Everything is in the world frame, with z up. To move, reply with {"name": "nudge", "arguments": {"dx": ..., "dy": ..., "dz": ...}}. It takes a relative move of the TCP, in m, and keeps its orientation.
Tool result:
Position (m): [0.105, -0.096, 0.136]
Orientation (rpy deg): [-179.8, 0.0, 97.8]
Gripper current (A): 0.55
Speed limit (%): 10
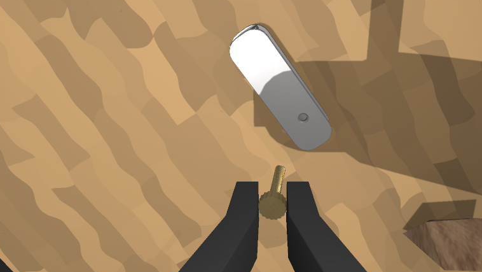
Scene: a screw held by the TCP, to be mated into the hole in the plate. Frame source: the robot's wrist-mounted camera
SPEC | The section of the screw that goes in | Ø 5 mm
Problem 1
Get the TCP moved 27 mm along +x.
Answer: {"name": "nudge", "arguments": {"dx": 0.027, "dy": 0.000, "dz": 0.000}}
